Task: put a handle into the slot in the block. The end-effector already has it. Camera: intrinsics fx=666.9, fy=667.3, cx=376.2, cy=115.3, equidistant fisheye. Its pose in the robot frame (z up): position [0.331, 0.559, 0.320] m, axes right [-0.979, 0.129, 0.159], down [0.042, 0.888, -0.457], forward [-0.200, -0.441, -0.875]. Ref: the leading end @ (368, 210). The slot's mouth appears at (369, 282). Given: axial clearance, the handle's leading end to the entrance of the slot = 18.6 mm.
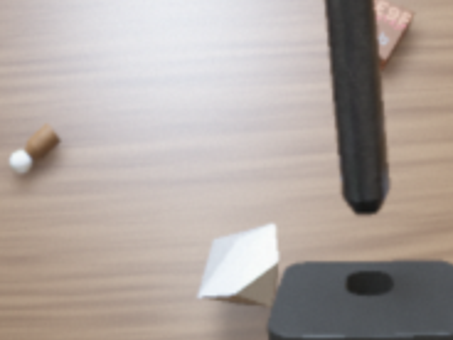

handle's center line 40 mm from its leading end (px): (352, 25)
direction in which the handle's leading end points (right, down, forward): [0.08, 0.99, 0.15]
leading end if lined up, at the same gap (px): (367, 206)
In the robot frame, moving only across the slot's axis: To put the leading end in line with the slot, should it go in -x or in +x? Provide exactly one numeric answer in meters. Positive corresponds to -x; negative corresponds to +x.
0.0006
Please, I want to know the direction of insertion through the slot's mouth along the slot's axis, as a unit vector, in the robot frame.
[0.00, 0.81, -0.58]
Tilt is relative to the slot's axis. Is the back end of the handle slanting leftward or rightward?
It slants leftward.
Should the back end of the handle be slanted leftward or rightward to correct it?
It should be slanted rightward.
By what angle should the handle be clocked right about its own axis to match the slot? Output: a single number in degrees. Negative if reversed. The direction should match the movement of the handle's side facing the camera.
14
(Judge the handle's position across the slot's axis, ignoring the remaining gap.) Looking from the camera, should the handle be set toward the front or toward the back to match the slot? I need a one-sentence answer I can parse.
It should be set toward the back.
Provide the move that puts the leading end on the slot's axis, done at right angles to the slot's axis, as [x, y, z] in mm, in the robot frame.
[-0.6, -1.7, -2.4]
